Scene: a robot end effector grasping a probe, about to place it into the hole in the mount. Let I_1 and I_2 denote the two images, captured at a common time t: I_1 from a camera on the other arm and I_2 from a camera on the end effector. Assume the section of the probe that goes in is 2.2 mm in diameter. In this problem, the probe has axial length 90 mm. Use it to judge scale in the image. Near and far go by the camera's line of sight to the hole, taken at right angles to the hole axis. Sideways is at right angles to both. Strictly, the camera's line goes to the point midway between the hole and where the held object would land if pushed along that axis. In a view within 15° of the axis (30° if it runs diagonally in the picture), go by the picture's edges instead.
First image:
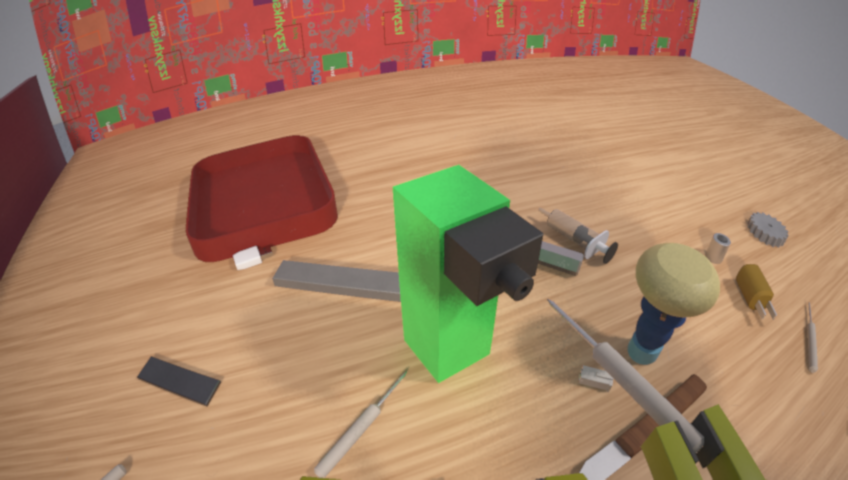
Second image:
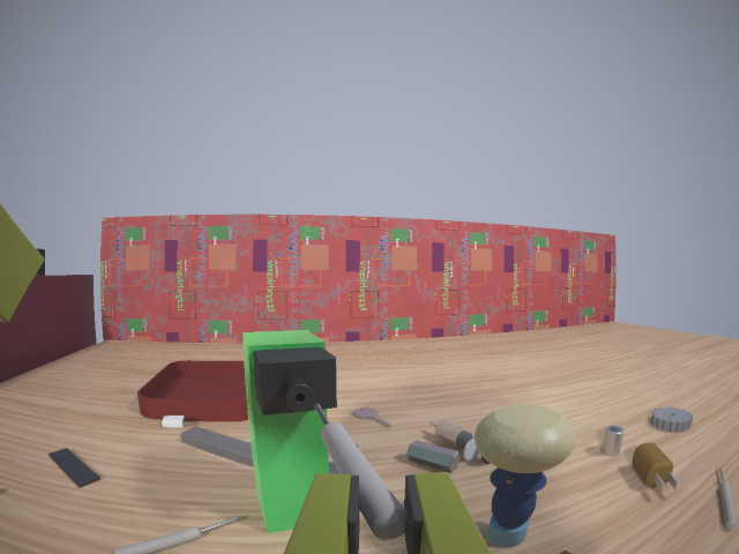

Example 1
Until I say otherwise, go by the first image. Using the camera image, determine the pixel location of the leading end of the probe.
[547, 298]
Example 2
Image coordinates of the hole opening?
[524, 290]
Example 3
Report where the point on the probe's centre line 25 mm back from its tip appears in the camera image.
[584, 335]
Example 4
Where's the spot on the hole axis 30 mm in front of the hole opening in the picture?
[572, 332]
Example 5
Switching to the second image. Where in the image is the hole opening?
[300, 398]
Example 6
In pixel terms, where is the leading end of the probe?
[315, 403]
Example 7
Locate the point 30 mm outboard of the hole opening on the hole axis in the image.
[318, 424]
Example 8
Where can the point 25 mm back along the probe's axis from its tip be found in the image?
[327, 424]
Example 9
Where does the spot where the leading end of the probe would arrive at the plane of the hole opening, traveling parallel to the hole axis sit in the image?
[309, 395]
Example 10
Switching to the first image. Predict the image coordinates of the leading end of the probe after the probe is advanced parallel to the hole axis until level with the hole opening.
[531, 285]
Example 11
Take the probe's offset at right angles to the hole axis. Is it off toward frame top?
Yes
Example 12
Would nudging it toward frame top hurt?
Yes
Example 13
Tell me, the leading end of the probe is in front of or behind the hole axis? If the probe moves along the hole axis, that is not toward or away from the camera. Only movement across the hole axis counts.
behind
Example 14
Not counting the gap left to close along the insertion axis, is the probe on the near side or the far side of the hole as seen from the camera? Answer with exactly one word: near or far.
far
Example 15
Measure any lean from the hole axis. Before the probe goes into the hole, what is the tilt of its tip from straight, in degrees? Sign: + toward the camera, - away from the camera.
-6°
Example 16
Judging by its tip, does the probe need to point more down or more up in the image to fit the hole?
down
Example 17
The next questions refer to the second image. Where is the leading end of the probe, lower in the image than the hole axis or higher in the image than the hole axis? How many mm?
0.7 mm higher
